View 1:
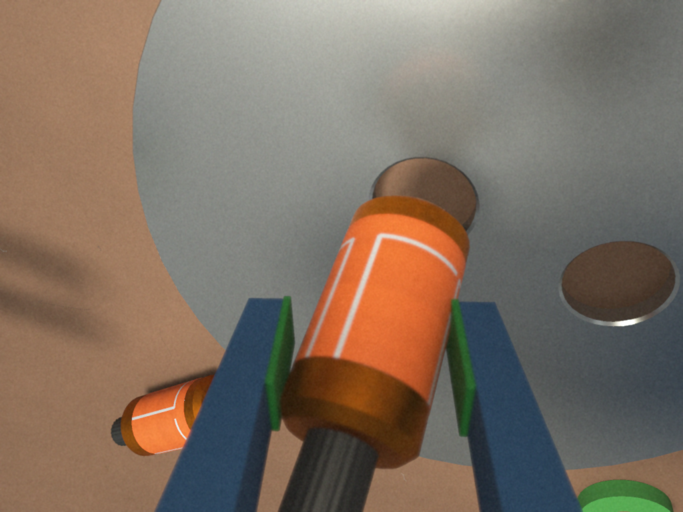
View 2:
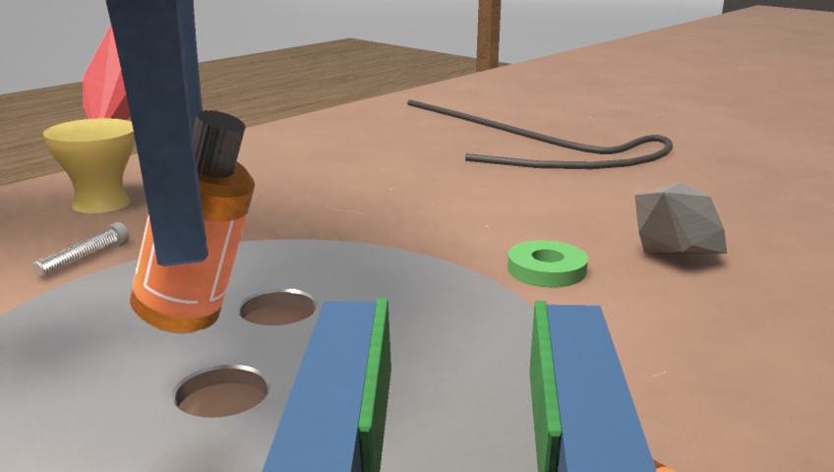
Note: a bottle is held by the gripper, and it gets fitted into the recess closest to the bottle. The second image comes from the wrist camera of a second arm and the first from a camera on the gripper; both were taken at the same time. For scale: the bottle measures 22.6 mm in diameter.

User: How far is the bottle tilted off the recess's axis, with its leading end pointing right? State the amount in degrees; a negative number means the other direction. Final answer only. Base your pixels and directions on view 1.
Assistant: 4

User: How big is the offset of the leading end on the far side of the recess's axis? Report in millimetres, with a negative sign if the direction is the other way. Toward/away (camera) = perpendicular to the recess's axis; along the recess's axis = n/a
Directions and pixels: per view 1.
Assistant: -10.0

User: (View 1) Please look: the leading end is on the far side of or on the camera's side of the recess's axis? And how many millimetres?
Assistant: Camera's side, 10.0 mm

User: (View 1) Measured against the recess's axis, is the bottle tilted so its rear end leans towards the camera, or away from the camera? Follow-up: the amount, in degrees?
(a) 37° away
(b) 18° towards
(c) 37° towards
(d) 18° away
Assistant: d

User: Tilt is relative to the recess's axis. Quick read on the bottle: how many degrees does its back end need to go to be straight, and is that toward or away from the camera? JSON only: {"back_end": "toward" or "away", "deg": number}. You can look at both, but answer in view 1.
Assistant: {"back_end": "toward", "deg": 18}

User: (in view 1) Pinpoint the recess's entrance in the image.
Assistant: (422, 207)

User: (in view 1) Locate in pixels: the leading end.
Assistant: (412, 229)

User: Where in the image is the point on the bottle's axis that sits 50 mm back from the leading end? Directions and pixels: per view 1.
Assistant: (325, 497)

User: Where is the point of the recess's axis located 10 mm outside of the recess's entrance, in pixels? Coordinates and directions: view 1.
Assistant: (417, 230)

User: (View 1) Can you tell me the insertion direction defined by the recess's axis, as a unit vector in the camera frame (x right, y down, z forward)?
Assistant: [0.22, -0.59, 0.77]

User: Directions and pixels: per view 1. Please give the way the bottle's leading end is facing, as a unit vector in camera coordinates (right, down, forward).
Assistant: [0.31, -0.79, 0.53]

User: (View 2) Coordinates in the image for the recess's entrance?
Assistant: (221, 389)

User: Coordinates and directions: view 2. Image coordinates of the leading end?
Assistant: (173, 311)

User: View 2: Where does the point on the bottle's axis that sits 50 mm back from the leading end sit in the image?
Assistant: (217, 137)

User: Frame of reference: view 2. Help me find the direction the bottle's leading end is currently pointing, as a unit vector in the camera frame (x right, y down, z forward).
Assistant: [-0.32, 0.85, 0.41]

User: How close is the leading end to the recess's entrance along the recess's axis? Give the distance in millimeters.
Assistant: 24.5 mm

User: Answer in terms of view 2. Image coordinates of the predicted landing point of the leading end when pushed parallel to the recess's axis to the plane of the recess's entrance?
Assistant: (183, 393)

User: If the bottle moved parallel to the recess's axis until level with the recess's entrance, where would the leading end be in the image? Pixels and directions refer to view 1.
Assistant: (425, 168)
